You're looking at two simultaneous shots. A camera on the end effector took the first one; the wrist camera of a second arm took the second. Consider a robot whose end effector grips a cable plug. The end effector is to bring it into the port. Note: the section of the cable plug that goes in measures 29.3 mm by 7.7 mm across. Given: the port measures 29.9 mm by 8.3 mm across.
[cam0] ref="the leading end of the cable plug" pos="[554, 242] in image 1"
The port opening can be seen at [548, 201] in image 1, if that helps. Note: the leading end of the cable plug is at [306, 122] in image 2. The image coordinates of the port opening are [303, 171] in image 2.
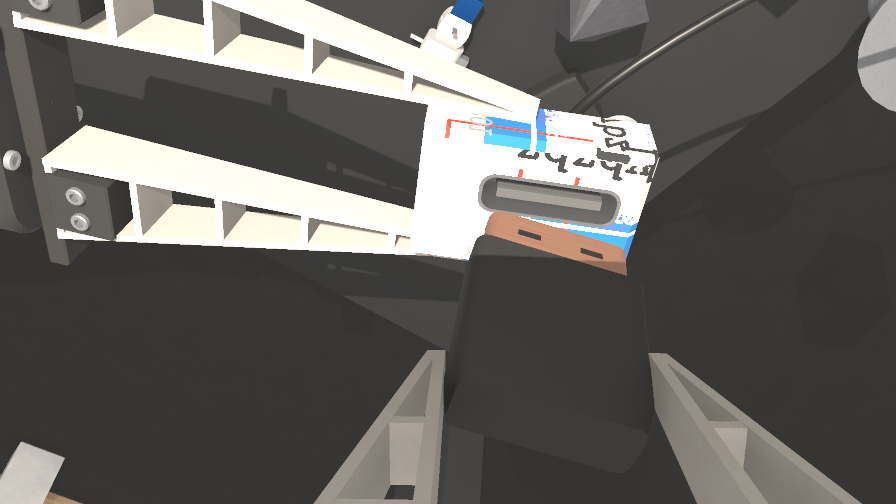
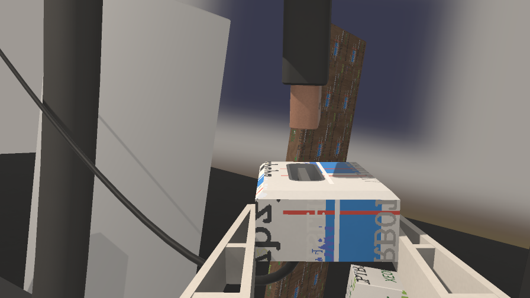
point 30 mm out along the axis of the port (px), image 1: [554, 286]
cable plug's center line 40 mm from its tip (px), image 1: [547, 383]
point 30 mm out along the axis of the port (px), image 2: [305, 70]
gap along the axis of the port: 14.7 mm
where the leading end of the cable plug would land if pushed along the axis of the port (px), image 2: [305, 170]
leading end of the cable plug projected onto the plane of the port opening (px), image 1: [551, 204]
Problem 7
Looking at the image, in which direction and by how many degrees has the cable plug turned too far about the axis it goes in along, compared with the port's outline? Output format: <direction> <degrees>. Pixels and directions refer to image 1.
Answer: clockwise 8
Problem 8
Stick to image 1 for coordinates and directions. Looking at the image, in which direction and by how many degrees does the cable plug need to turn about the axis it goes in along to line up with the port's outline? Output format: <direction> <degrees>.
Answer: counterclockwise 8
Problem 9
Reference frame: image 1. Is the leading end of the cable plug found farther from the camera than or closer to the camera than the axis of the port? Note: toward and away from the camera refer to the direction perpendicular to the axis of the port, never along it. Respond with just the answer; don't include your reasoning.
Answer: farther
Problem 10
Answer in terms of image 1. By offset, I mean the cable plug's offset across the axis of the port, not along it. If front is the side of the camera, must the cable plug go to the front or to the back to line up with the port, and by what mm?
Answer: To the front, 0.8 mm.
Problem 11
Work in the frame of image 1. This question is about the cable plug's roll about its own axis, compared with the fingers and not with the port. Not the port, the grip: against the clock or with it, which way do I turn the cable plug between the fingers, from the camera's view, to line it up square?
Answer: against
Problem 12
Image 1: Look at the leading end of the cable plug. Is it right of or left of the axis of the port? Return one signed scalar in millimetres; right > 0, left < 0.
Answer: +0.6
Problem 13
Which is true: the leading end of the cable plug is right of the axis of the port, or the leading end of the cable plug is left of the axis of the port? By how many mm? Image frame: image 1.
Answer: right, 0.6 mm
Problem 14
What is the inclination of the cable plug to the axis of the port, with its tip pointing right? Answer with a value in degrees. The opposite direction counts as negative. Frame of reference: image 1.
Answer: +4
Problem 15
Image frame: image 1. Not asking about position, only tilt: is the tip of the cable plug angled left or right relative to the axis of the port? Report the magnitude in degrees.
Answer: right, 4 deg
